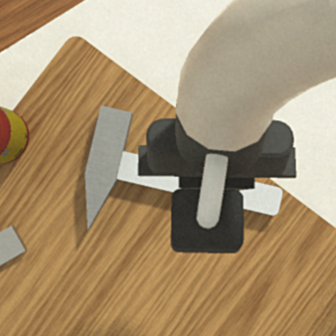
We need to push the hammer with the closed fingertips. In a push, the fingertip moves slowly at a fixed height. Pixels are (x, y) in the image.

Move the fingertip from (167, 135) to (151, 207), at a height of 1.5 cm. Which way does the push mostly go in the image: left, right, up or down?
down

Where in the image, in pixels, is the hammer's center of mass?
(113, 159)

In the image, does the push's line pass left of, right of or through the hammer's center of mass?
Right of it

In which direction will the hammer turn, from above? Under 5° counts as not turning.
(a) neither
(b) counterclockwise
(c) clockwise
c
